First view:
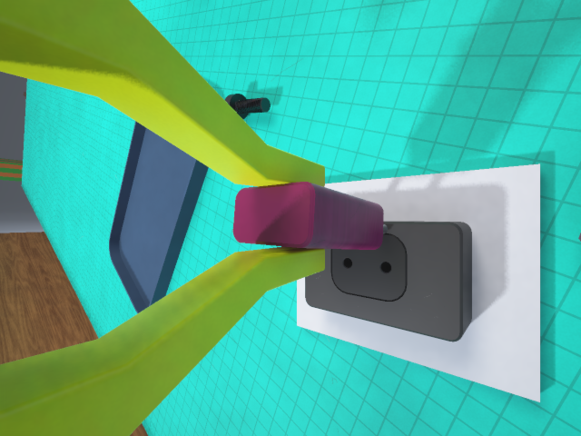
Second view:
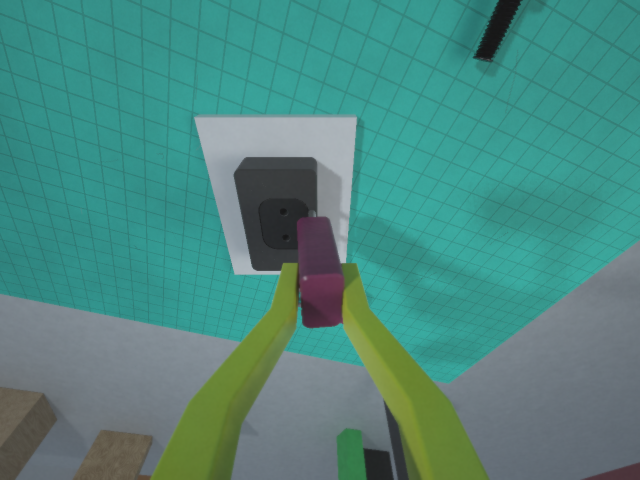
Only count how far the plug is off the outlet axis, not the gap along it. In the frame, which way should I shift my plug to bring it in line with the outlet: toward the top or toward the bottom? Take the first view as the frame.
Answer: bottom
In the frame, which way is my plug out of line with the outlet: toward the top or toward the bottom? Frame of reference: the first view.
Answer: top
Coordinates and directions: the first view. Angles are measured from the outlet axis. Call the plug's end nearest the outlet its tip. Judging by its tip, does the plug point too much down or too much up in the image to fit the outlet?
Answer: down
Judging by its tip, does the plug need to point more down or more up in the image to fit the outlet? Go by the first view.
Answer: up
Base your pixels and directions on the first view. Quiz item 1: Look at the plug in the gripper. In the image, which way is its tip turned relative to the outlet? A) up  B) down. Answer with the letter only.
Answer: B
